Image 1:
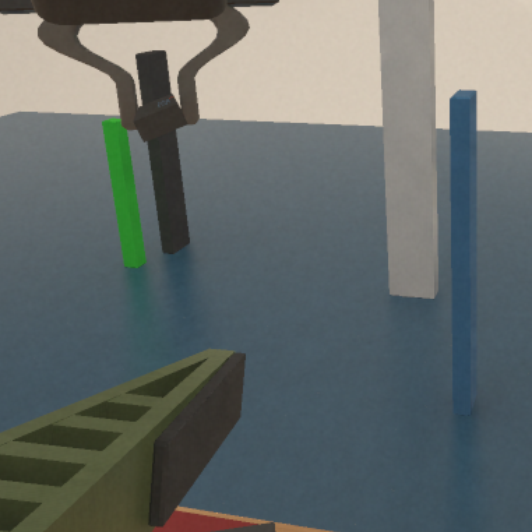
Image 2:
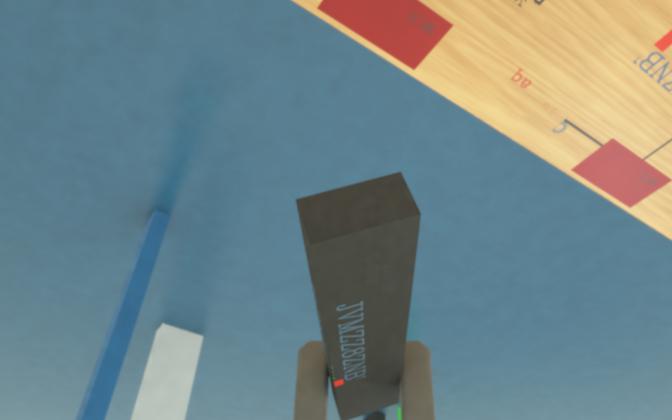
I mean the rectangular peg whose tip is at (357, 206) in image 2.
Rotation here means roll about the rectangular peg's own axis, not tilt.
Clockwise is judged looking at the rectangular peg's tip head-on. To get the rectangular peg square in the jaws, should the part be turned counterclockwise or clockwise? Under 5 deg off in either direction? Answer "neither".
Clockwise
